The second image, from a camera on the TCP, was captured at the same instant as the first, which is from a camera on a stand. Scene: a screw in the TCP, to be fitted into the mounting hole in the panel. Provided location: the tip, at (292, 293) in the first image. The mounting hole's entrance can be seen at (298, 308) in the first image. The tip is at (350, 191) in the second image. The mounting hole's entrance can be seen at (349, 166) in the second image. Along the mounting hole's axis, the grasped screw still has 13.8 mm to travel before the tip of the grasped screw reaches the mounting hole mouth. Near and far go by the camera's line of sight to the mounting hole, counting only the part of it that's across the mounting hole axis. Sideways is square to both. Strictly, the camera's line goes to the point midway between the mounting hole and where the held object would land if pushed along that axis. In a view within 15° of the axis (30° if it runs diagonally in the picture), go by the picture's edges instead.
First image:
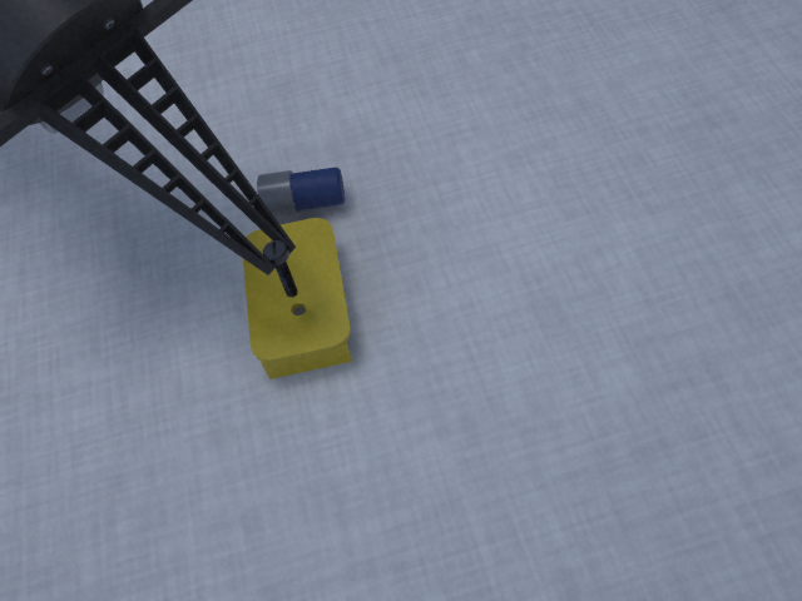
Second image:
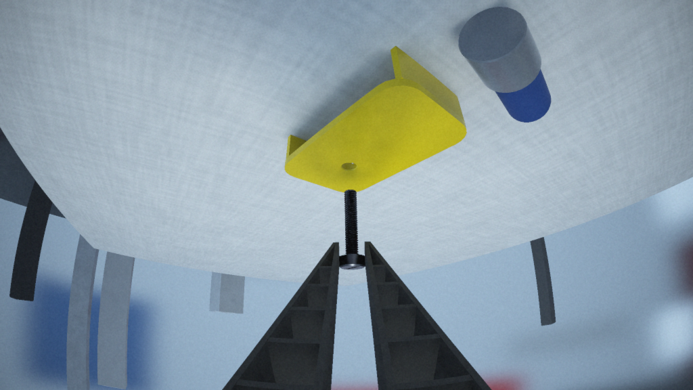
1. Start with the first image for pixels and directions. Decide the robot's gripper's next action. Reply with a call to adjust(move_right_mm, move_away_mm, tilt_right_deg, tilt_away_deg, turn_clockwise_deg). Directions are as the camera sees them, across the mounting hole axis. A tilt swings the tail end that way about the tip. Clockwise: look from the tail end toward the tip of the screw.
adjust(-0.1, -0.6, 0, 0, 0)
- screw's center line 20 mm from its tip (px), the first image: (282, 269)
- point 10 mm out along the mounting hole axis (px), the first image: (294, 298)
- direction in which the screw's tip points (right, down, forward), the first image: [0.11, 0.55, 0.83]
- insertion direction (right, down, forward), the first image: [0.11, 0.54, 0.83]
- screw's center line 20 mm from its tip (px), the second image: (351, 232)
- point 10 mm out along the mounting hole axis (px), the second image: (349, 185)
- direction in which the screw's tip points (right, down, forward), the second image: [-0.02, -0.91, 0.41]
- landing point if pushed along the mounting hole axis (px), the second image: (349, 166)
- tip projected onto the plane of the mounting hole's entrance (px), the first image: (298, 307)
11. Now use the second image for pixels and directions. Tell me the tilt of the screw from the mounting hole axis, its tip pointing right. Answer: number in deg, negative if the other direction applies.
0
